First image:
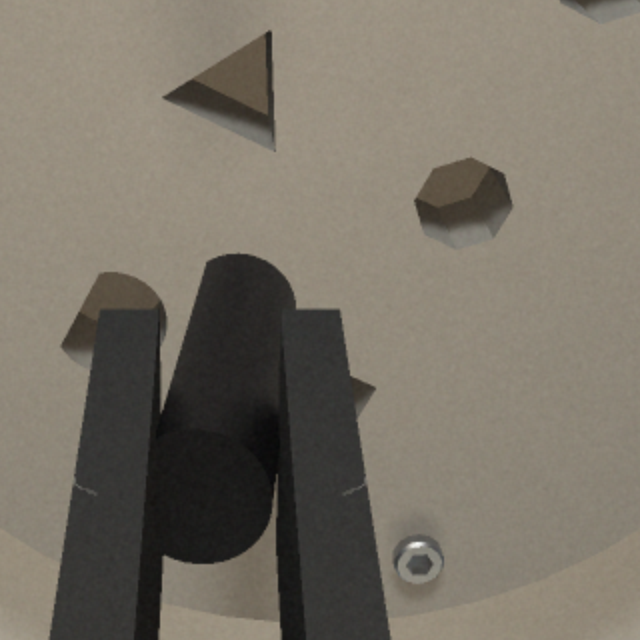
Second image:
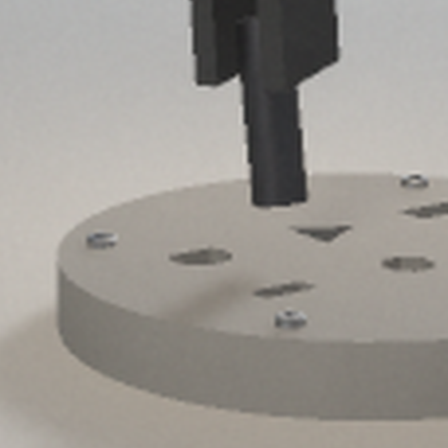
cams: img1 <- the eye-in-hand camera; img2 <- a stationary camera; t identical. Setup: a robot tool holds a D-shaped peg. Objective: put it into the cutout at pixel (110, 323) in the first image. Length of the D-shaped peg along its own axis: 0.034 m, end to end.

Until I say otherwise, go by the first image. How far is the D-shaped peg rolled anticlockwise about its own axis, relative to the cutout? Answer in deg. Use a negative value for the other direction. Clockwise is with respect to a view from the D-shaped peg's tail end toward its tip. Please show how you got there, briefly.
Across its tip, its midline runs from (194, 305) to (283, 308)
Matched to the cutout, that would run from (199, 286) to (278, 327)
So it's rolled about 27° anticlockwise
Answer: 27

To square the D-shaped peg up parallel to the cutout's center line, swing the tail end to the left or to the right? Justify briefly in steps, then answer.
Tip at (239, 306)
30 mm back along its center line: (203, 470)
If it were straight, that would be at (257, 493)
The difference has a component of 54.9 px to the left
At about 13.74 px/mm, that's 54.9 / 13.74 = 4.0 mm
Its tail end leans asin(4.0 / 30) = 8° that way, so its tip points to the right
Answer: right

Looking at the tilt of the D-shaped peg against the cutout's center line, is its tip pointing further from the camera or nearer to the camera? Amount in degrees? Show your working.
If it were straight, the D-shaped peg would be seen about 27° from end-on
It's seen about 24° from end-on
Its tail end leans 27 - 24 = 3° nearer to the camera, so its tip points further from the camera
Answer: further, 3°

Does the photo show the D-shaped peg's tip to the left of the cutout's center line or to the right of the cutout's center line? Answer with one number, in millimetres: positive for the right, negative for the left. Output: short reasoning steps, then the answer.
Tip at (239, 306), cutout at (110, 323)
Gap along the axis ≈ 10.0 mm
Pushed straight in, it lands at (234, 261)
Its miss has a component of 124.0 px to the right
Scale that way ≈ 9.97 px/mm
Offset = 124.0 / 9.97 = 12.4 mm
Answer: 12.4

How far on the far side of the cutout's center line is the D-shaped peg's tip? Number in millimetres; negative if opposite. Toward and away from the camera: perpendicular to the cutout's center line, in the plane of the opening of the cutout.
-6.8

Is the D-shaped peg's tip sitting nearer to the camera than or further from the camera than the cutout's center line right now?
nearer

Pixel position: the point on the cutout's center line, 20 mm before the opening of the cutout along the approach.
(101, 429)

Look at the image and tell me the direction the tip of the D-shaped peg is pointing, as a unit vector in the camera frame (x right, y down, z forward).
[0.10, -0.27, 0.96]

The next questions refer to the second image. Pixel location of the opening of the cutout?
(200, 256)

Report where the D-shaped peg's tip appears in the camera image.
(278, 202)

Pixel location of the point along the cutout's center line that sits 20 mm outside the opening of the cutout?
(199, 148)

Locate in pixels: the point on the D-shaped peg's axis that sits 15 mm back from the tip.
(270, 120)

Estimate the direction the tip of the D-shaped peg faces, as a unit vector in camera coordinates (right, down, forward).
[0.10, 0.99, 0.04]

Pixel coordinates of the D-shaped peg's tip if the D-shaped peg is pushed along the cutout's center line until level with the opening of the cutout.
(279, 256)
